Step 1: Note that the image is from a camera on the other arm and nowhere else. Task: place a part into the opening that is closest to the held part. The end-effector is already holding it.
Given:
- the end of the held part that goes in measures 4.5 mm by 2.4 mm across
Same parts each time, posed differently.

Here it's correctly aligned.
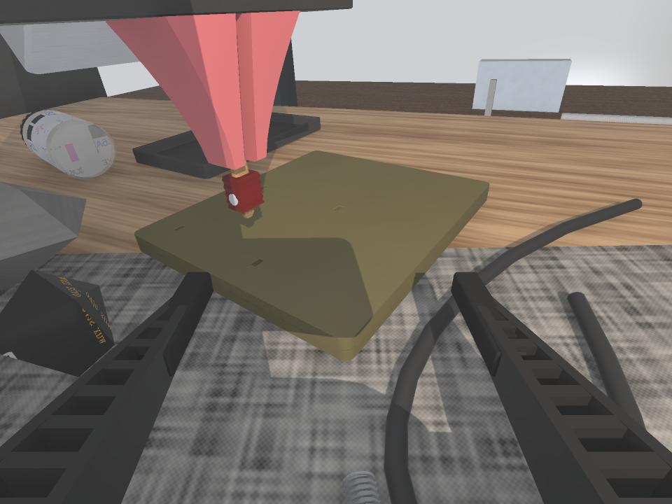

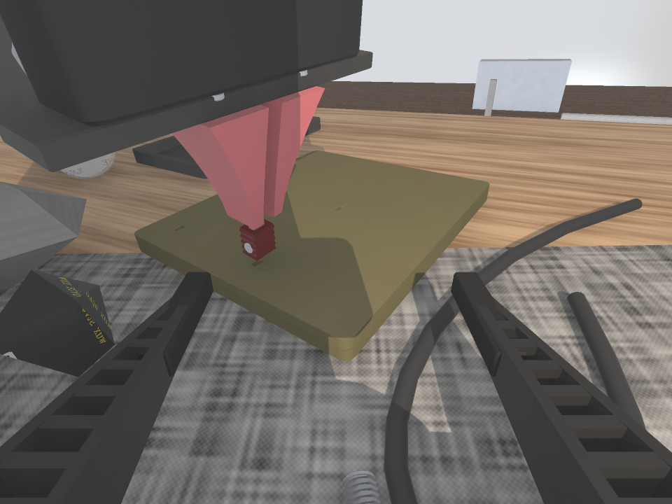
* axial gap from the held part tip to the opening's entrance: 1 mm

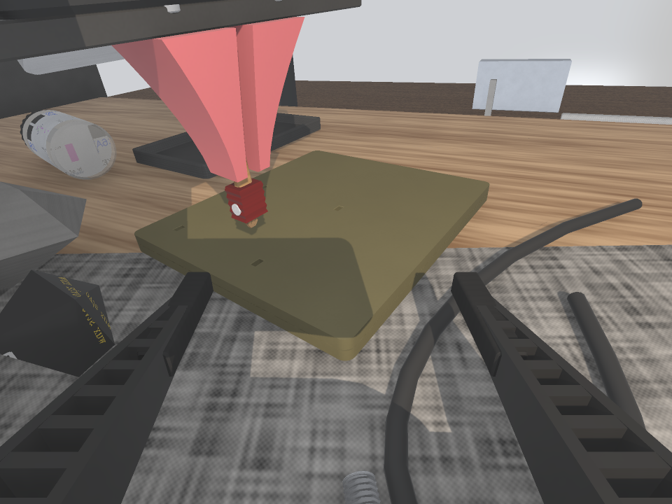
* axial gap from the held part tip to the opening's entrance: 19 mm
